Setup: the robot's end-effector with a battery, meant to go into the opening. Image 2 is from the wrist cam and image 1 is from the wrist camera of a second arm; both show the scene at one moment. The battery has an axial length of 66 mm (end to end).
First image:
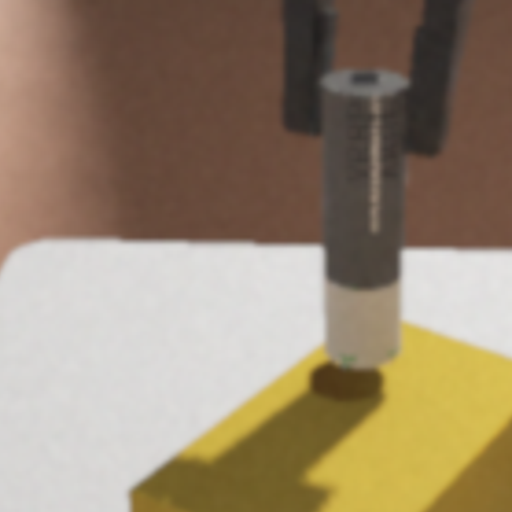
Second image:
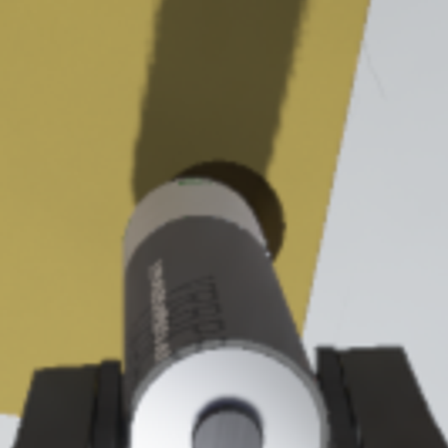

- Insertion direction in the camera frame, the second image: [0.01, -0.25, 0.97]
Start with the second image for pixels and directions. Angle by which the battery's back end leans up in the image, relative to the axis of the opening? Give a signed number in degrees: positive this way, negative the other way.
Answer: -1
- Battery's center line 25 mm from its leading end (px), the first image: (363, 253)
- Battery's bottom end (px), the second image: (191, 245)
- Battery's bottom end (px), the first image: (362, 349)
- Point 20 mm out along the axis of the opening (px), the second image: (223, 263)
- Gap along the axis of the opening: 9.2 mm
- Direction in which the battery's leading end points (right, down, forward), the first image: [-0.05, 0.88, 0.48]
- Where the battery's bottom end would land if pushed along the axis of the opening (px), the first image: (361, 382)
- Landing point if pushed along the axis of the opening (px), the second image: (190, 229)
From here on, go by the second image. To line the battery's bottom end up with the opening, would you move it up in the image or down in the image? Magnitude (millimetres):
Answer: 0.4 mm up
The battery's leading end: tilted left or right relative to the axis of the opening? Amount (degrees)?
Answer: 2 deg left
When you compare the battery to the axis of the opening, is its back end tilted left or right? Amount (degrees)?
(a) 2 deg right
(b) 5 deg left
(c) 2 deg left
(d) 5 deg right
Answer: a
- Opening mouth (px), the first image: (346, 379)
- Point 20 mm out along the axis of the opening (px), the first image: (348, 307)
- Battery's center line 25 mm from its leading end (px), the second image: (201, 301)
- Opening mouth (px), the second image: (218, 227)
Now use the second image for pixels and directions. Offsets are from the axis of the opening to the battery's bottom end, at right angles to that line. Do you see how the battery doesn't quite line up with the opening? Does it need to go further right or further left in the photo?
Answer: It needs to go further right.
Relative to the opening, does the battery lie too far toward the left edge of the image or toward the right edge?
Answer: It lies too far toward the left edge.
